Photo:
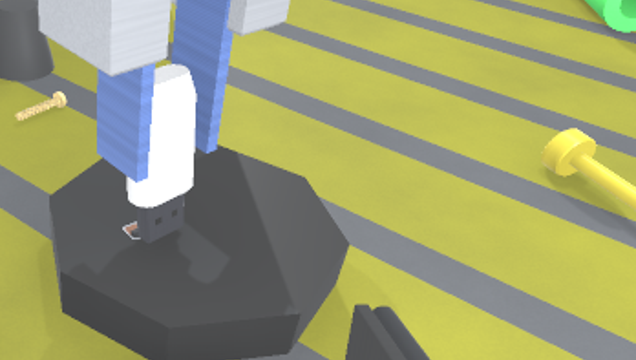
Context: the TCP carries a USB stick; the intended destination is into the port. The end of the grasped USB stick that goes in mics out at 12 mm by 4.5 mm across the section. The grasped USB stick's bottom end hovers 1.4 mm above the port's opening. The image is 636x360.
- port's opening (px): (149, 225)
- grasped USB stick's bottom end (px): (160, 231)
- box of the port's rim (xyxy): [123, 213, 174, 238]
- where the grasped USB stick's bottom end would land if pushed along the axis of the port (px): (160, 235)
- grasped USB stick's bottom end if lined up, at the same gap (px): (149, 221)

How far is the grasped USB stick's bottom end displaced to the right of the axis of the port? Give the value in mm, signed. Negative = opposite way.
3.2

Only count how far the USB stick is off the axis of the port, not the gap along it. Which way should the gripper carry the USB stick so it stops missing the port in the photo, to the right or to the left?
It should carry it to the left.

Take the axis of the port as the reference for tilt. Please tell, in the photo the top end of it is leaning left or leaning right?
left

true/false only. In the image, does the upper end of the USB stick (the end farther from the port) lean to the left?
true

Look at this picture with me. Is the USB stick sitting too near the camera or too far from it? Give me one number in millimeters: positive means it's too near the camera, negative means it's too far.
+3.7 mm

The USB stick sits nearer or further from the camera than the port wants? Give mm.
Nearer, 3.7 mm.
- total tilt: 5 degrees
